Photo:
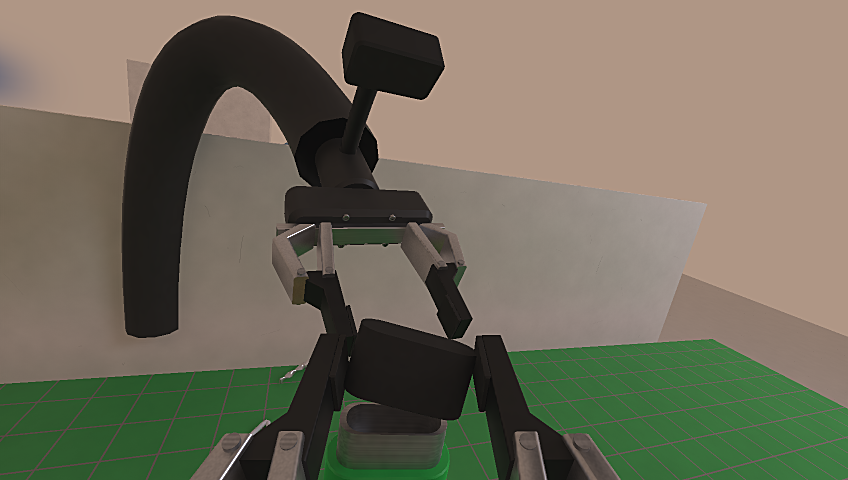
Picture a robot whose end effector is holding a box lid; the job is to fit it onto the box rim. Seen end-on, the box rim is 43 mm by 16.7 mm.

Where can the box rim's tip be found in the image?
[394, 418]

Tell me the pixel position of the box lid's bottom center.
[402, 397]

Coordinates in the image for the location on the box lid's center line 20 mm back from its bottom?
[416, 347]

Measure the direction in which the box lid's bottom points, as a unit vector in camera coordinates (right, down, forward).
[-0.28, 0.96, -0.04]

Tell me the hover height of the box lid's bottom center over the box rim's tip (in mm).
11 mm

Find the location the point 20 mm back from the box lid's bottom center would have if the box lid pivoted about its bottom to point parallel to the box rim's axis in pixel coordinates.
[409, 352]

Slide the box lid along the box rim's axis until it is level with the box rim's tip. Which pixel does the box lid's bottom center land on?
[398, 422]

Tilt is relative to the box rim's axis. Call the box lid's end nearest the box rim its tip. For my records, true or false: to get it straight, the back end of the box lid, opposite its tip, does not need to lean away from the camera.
True

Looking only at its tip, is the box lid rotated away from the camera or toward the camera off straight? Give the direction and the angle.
Toward the camera, 17°

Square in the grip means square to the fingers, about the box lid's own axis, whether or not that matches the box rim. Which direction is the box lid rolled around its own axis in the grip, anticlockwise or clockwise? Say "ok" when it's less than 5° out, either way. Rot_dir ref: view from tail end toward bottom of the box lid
ok

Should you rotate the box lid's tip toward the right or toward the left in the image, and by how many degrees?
Toward the right, 7°

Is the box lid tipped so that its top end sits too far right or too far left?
right

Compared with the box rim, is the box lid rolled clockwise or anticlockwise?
clockwise

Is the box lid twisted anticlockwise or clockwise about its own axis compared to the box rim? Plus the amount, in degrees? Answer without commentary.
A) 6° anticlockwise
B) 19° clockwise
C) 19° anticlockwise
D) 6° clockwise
D

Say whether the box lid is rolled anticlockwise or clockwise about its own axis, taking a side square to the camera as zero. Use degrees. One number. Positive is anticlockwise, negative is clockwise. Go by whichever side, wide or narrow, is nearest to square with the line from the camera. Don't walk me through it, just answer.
9

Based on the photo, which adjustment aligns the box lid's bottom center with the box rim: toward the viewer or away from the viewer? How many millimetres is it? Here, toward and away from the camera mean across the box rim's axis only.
away, 2 mm

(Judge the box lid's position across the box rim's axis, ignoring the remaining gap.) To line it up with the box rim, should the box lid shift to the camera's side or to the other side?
the other side

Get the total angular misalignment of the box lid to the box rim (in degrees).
19°
